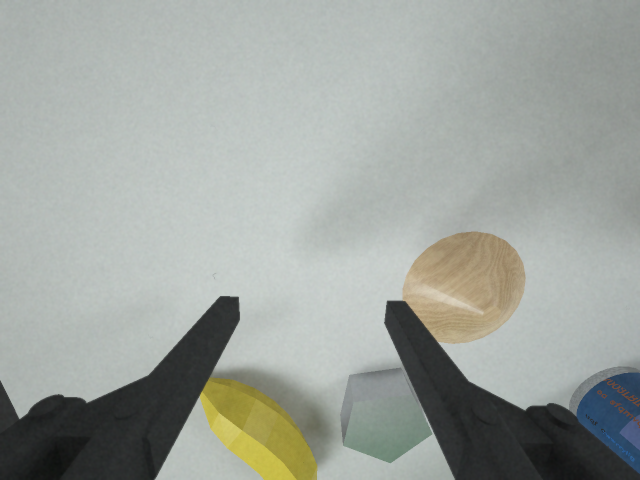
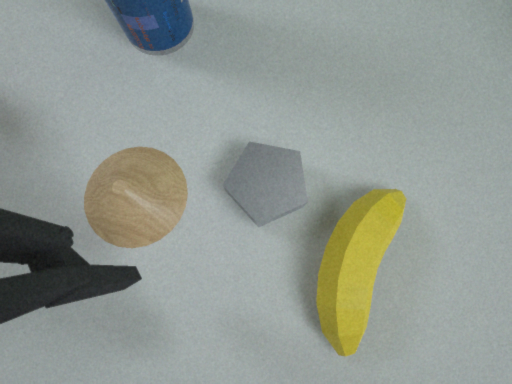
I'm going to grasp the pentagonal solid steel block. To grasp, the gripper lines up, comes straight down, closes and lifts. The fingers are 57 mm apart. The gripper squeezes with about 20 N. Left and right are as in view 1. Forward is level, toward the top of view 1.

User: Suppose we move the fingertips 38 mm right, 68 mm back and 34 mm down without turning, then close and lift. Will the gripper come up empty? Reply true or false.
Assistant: false

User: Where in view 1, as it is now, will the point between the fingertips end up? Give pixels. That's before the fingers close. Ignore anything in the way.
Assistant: [378, 379]

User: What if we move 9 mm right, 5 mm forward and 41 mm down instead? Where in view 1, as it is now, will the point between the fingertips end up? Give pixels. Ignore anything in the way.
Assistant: [331, 261]

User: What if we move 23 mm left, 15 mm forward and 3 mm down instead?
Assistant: [254, 270]

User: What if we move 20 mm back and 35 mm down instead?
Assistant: [314, 307]

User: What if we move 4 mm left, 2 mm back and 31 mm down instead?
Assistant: [306, 282]
